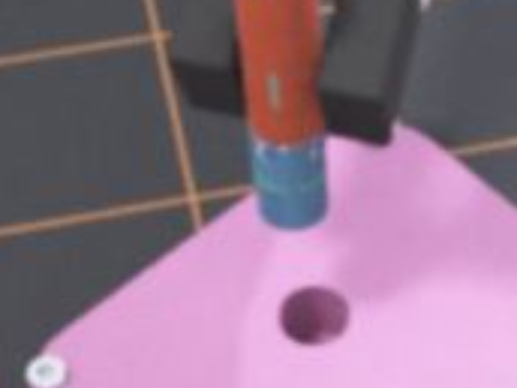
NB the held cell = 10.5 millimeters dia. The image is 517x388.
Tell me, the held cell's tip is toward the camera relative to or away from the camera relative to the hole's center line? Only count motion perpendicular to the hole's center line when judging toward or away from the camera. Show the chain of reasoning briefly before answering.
Tip at [293, 207], hole at [314, 315]
Gap along the axis ≈ 22.9 mm
Pushed straight in, it lands at [301, 298]
Its miss has a component of 18.5 px away from the camera
Scale that way ≈ 5.17 px/mm
Offset = 18.5 / 5.17 = 3.6 mm
So: Away
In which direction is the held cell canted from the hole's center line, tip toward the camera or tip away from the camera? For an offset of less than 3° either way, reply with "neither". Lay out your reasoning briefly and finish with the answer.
Tip at [293, 207]
30 mm back along its center line: [280, 41]
If it were straight, that would be at [280, 60]
The difference has a component of 20.0 px away from the camera
At about 5.79 px/mm, that's 20.0 / 5.79 = 3.5 mm
Its top leans asin(3.5 / 30) = 7° that way, so its tip points toward the camera
So: Toward
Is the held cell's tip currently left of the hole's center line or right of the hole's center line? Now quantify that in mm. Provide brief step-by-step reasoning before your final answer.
Tip at [293, 207], hole at [314, 315]
Gap along the axis ≈ 22.9 mm
Pushed straight in, it lands at [301, 298]
Its miss has a component of 11.5 px left
Scale that way ≈ 6.25 px/mm
Offset = 11.5 / 6.25 = 1.8 mm
So: 1.8 mm left
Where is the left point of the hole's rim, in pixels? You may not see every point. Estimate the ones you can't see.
[277, 318]
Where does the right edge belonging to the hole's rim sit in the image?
[350, 313]
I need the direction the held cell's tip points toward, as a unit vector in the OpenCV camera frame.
[-0.02, 0.56, 0.83]
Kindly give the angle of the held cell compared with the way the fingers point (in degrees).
63
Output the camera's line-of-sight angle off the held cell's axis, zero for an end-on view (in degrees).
45
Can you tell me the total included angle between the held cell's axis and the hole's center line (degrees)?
7
